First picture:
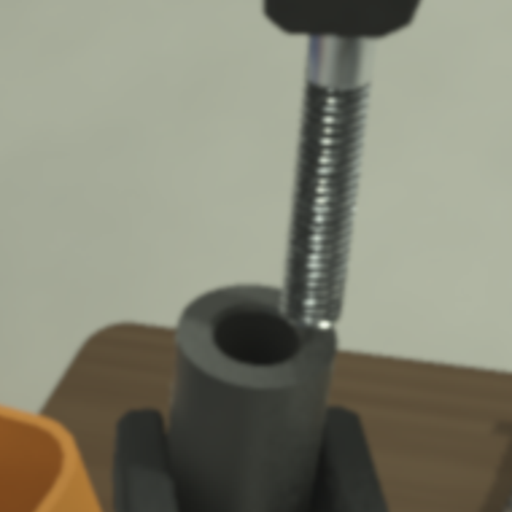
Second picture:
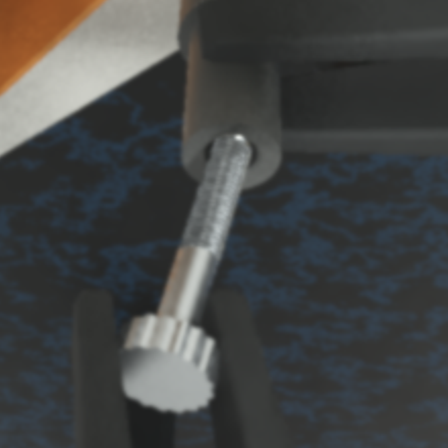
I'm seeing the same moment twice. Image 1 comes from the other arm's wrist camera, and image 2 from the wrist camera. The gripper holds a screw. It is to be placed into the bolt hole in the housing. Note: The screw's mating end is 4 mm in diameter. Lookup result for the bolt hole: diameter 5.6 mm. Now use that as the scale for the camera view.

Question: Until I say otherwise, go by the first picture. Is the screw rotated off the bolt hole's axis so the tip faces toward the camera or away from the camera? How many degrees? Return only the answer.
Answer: toward, 10°
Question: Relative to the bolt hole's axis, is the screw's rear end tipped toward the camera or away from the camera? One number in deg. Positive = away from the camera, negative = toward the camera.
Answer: 10
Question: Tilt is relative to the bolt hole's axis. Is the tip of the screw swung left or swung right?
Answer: It's swung right.
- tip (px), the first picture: (310, 314)
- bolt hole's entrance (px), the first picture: (256, 334)
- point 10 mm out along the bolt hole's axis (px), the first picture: (273, 208)
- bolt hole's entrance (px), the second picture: (230, 157)
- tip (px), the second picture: (232, 147)
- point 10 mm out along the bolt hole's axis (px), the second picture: (228, 226)
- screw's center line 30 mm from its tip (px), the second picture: (161, 374)
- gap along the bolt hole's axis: 2 mm
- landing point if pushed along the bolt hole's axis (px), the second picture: (233, 136)
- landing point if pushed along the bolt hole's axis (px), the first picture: (306, 334)
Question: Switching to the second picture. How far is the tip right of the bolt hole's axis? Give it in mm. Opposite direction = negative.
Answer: 0
